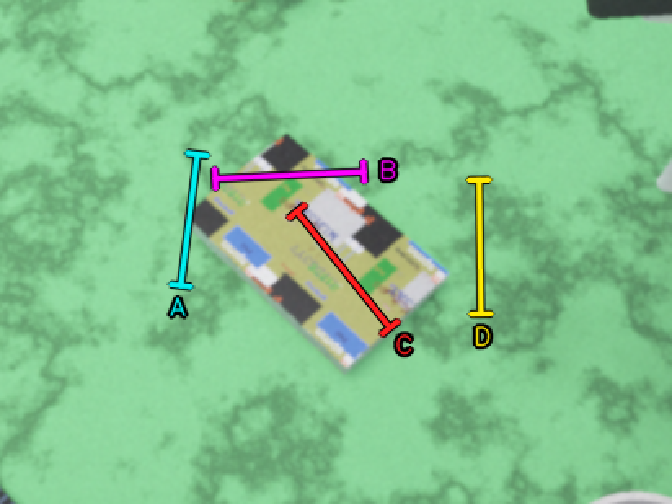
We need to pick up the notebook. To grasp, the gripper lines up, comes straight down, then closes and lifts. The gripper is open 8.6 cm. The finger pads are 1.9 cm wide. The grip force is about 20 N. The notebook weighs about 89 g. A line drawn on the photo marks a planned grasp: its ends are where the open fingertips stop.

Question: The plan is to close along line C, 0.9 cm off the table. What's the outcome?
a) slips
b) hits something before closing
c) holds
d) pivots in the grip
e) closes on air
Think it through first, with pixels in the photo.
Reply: Open fingertips: (297, 211) and (389, 327)
Way in: a finger hits the notebook at (307, 198).
Answer: b
